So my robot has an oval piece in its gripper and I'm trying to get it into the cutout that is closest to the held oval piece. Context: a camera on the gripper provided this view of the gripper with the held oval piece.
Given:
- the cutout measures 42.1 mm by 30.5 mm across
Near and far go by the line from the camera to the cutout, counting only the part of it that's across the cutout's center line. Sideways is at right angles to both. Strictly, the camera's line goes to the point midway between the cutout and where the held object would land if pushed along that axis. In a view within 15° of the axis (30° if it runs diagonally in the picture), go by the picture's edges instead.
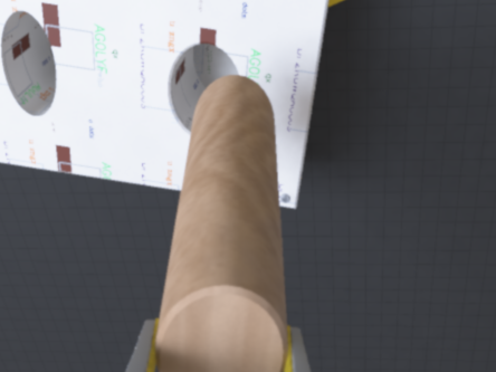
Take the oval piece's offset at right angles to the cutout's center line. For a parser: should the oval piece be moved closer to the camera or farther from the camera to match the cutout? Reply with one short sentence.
It should be moved farther from the camera.
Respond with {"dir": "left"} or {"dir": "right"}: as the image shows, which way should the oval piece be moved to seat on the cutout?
{"dir": "left"}
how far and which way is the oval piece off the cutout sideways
15.1 mm right
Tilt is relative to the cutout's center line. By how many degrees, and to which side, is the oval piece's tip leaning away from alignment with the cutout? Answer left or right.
8 degrees, left
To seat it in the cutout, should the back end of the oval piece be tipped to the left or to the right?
left
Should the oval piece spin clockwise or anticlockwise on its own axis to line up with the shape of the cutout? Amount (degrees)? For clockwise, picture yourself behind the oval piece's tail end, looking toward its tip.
0°
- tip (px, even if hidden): [233, 127]
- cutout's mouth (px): [205, 93]
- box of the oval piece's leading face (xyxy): [196, 76, 271, 172]
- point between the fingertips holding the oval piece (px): [222, 333]
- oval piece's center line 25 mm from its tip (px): [232, 161]
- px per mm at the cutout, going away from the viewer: 2.2
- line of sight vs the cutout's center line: 26°
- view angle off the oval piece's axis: 27°
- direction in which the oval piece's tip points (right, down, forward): [-0.05, -0.60, 0.80]
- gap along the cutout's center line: 3.95 cm
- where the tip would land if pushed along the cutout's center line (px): [249, 85]
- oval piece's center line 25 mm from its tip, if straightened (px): [221, 159]
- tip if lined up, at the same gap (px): [184, 135]
